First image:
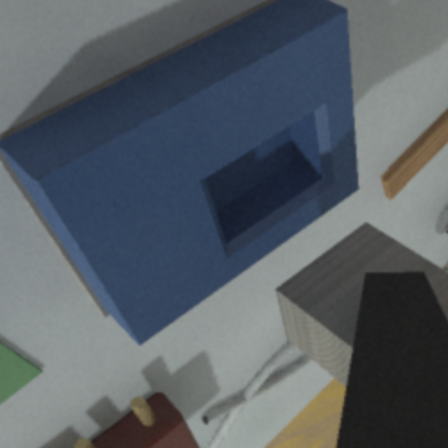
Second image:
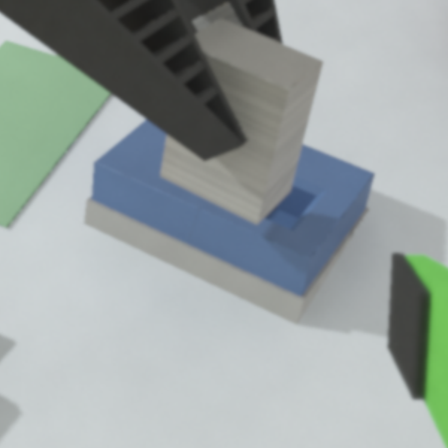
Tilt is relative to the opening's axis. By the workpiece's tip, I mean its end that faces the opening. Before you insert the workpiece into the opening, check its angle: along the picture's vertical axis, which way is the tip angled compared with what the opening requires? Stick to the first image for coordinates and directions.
Down
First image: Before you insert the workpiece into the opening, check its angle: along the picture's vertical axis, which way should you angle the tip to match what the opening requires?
Up
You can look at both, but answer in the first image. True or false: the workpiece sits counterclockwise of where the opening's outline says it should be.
False.
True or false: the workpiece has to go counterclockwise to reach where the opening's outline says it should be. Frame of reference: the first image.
True.
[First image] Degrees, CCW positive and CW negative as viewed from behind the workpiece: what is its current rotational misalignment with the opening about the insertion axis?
-2°
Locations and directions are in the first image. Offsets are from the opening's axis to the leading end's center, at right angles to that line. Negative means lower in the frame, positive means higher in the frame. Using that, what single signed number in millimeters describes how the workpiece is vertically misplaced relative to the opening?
-11.3 mm
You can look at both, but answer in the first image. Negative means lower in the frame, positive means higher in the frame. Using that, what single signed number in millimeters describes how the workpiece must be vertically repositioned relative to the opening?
+11.3 mm
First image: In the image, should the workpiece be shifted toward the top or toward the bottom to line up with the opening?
Toward the top
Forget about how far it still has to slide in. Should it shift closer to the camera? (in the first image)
Yes
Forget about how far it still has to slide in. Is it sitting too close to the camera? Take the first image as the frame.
No
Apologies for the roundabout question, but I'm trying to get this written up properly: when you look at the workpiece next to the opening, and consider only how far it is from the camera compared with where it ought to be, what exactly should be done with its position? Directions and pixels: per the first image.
Move it closer to the camera
